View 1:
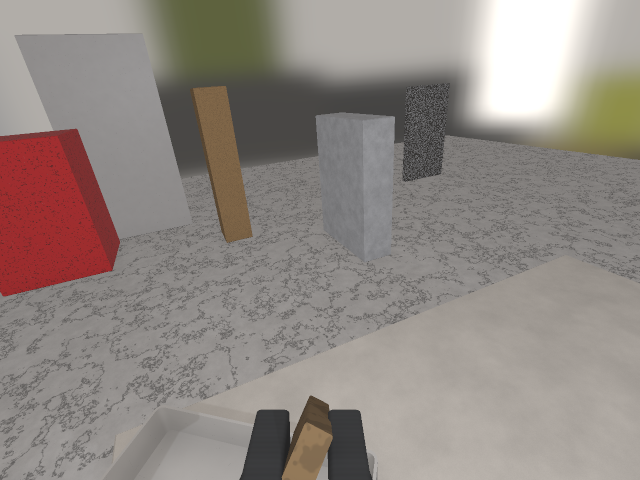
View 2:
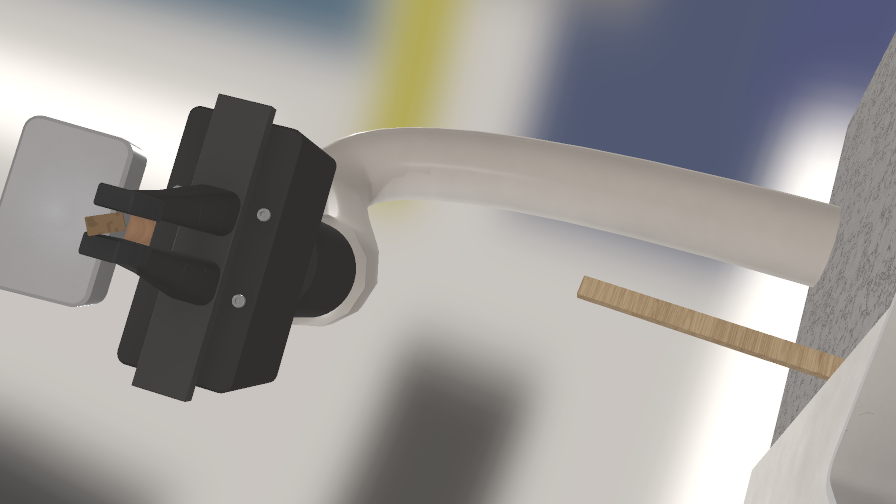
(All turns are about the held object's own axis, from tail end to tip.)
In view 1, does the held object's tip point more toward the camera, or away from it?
Away
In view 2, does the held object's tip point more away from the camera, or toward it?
Toward
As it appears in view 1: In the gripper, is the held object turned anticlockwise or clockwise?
Clockwise
